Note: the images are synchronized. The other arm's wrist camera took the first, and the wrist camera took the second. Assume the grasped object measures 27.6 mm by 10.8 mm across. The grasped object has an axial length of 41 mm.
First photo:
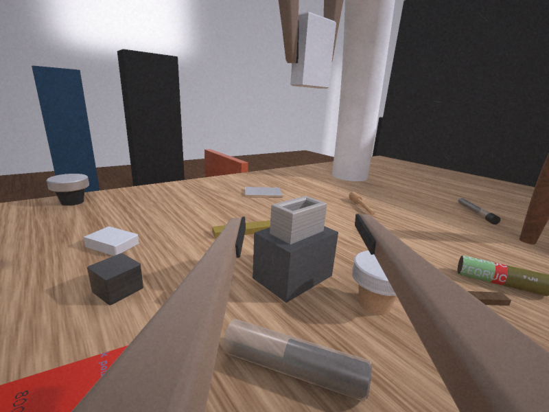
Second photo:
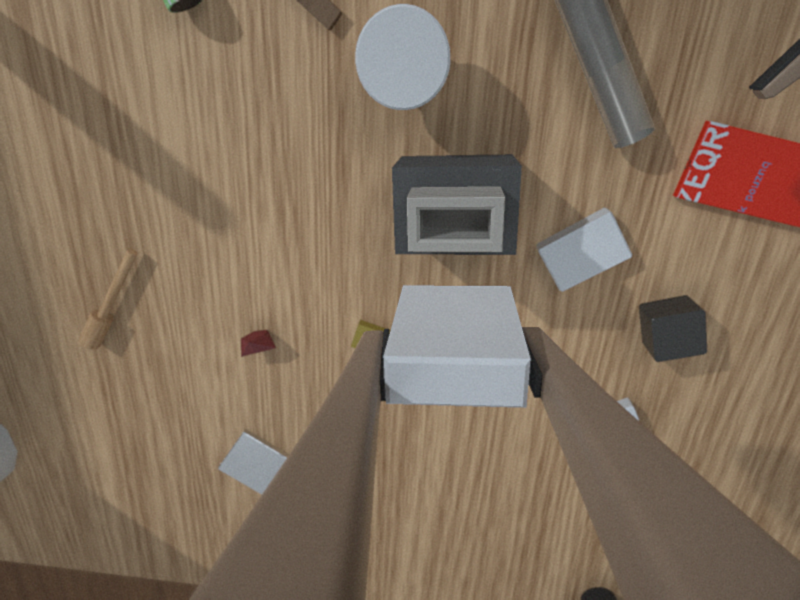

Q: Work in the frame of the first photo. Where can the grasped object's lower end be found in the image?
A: [310, 87]
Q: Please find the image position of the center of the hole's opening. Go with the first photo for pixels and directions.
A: [299, 203]
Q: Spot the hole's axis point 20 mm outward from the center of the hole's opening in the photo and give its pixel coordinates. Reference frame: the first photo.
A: [302, 179]
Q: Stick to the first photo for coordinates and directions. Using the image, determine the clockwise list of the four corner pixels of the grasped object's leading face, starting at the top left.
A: [292, 85], [302, 86], [326, 88], [316, 88]
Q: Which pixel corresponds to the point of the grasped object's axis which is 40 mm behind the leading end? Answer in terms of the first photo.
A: [316, 19]
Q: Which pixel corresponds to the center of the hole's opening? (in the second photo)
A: [455, 225]
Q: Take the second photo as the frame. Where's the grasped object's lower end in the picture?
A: [455, 303]
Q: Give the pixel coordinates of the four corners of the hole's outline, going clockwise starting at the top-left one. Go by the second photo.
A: [419, 210], [491, 210], [490, 240], [419, 240]
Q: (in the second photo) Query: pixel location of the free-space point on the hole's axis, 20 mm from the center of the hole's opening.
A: [454, 238]
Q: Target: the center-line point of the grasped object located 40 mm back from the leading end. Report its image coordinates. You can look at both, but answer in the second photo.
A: [455, 382]
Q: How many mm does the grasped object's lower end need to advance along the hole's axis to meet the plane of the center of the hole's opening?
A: 85 mm
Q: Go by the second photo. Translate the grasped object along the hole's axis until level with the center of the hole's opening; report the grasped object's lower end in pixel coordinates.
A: [457, 225]
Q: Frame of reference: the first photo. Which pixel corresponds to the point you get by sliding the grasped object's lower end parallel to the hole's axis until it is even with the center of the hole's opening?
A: [299, 204]
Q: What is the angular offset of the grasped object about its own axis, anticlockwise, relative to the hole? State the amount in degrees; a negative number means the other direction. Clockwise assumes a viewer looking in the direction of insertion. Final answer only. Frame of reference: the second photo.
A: 0
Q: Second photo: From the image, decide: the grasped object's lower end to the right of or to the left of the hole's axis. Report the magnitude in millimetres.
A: right, 1 mm
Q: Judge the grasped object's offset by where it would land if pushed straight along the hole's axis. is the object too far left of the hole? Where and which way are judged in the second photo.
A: no
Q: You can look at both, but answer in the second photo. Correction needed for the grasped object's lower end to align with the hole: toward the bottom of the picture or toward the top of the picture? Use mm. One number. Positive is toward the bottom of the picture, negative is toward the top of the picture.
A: 0
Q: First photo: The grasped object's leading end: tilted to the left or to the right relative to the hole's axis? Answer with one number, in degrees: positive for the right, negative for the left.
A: 0
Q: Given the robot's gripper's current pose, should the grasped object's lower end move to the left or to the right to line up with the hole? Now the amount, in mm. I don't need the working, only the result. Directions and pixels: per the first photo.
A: 0 mm
